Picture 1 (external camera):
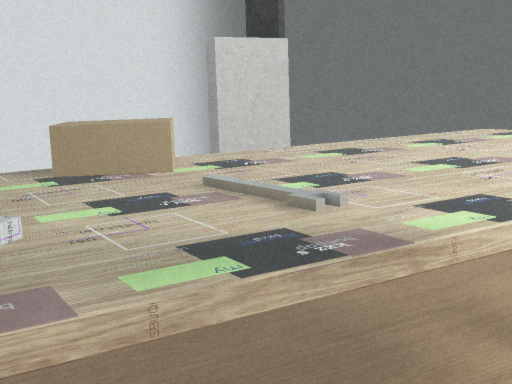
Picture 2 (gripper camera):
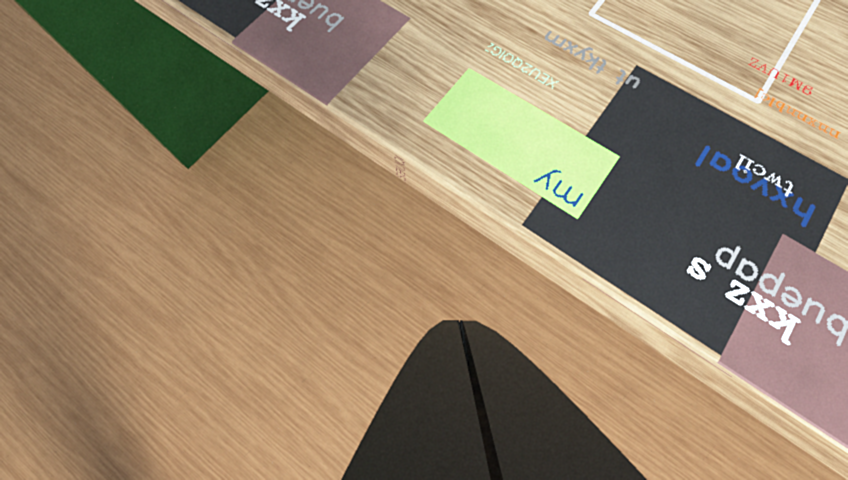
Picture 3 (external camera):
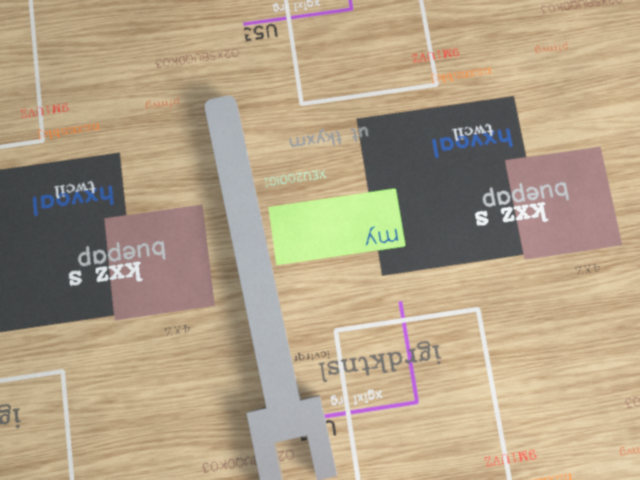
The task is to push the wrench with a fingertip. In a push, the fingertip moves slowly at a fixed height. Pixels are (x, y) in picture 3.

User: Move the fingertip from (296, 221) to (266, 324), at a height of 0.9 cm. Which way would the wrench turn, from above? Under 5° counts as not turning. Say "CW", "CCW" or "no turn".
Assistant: no turn
